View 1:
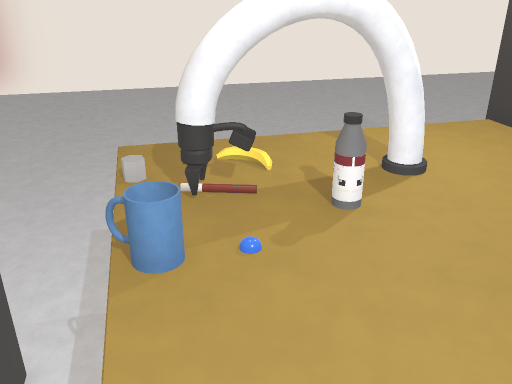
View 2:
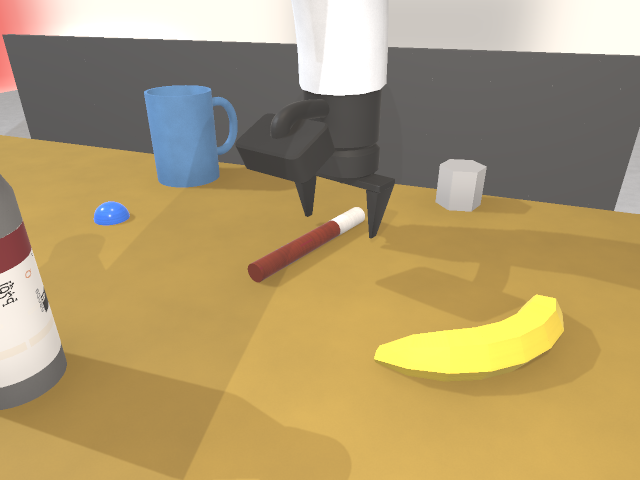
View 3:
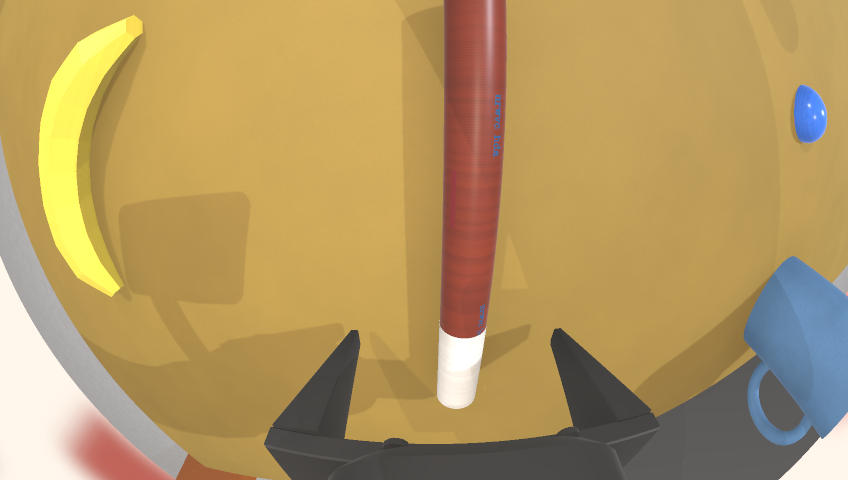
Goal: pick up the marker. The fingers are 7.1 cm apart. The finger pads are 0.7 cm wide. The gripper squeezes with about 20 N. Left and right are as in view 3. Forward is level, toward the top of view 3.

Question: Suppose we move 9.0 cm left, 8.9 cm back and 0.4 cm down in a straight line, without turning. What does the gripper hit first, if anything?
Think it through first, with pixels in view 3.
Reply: Path of the gripper's tip: (458, 339) to (292, 433)
Height above the table: 0.8 cm to 0.4 cm
After 3.7 cm, a finger hits the marker at (475, 390).
Answer: The marker
